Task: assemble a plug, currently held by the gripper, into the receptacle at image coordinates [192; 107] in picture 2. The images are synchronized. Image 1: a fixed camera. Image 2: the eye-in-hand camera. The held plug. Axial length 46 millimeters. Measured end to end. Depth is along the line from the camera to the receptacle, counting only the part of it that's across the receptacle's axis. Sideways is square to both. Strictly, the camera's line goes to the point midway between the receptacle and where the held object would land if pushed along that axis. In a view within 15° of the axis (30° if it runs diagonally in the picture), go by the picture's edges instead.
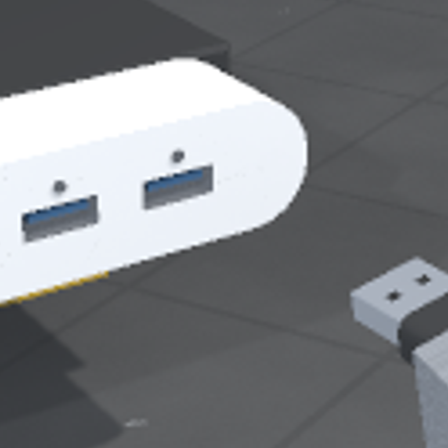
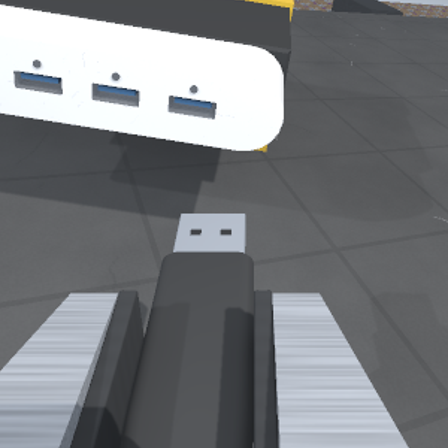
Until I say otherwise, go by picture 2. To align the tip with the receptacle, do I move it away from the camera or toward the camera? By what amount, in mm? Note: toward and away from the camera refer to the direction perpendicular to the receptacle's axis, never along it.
toward, 2.4 mm

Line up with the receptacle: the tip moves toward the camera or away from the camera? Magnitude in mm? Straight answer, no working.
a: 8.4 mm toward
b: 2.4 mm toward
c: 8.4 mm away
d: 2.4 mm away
b

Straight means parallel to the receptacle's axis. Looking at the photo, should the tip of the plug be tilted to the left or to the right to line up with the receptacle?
To the right.

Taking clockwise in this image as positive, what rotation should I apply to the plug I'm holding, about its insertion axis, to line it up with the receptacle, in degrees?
+9°

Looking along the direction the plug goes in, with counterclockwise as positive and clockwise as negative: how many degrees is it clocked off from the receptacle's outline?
9°
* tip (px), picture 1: [385, 287]
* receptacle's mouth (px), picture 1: [178, 187]
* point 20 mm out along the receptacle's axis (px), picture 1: [244, 231]
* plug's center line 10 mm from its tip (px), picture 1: [430, 313]
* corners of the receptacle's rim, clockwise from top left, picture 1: [142, 182], [212, 163], [213, 192], [143, 211]
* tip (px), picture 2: [213, 222]
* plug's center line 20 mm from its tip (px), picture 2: [204, 303]
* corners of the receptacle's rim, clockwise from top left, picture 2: [169, 95], [216, 102], [214, 119], [167, 112]
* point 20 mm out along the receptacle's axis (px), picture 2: [177, 144]
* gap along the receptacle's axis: 40.1 mm
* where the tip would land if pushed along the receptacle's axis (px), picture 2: [232, 128]
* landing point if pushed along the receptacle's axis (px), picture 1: [240, 194]
